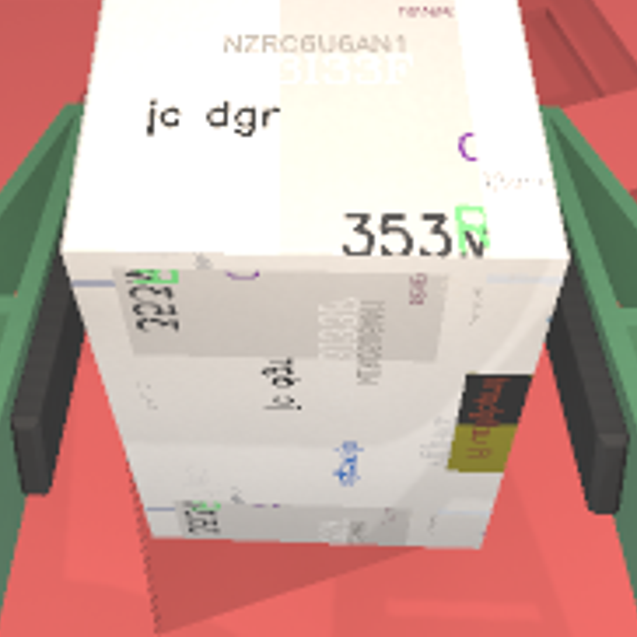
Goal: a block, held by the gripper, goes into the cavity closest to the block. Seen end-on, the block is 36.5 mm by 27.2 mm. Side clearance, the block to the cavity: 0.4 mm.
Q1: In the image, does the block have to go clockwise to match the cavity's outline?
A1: No.

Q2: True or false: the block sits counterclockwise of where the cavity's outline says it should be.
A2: False.

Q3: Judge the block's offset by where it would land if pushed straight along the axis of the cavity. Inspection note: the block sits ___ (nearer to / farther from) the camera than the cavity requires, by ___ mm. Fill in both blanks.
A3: Farther from, 1.3 mm

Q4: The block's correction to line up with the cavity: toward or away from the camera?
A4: Toward

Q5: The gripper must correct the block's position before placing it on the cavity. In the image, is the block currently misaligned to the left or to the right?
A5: To the right

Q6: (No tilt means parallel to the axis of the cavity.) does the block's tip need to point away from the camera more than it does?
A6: no

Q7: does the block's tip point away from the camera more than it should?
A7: yes

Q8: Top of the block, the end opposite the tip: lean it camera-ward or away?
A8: Away
